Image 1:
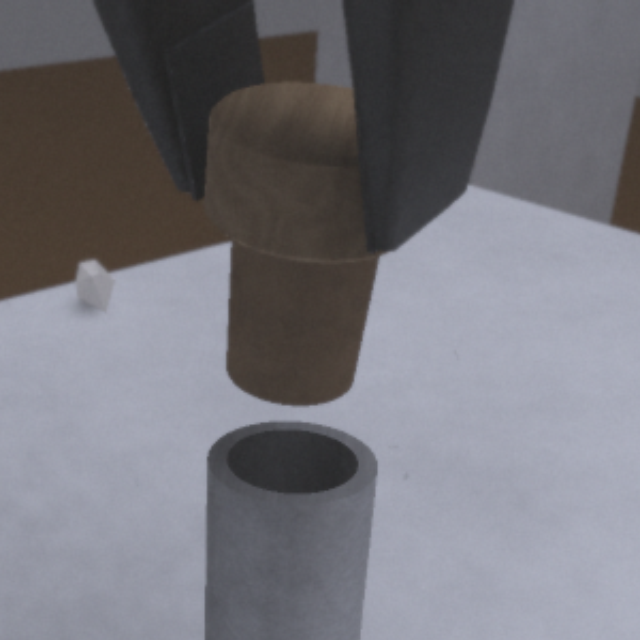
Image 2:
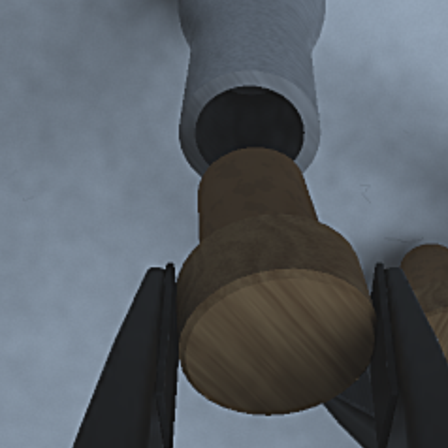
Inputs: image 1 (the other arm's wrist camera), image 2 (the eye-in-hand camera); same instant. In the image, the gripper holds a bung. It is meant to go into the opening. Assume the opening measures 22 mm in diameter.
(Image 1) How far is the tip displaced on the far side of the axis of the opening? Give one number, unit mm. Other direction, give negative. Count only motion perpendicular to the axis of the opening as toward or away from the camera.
-2
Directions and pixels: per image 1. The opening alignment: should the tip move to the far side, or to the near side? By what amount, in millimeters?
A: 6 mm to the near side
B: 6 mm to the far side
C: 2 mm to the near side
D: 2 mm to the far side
D
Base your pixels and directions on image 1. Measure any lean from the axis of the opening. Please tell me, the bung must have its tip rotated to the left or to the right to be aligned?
To the right.
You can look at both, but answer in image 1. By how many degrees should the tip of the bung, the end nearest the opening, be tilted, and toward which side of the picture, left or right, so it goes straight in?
3° to the right
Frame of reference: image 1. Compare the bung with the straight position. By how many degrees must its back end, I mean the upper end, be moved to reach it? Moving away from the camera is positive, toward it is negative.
+6°
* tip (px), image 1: (290, 371)
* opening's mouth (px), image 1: (292, 460)
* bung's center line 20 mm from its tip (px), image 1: (304, 253)
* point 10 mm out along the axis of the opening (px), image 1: (295, 406)
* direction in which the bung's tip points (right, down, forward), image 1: [-0.08, 0.78, 0.62]
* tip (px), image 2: (251, 193)
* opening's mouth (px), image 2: (249, 134)
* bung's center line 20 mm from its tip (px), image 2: (264, 263)
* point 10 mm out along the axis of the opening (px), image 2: (249, 160)
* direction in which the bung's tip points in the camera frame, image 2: [-0.11, -0.55, 0.83]
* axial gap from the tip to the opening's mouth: 17 mm
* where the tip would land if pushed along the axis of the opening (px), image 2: (252, 146)
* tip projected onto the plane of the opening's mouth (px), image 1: (284, 466)
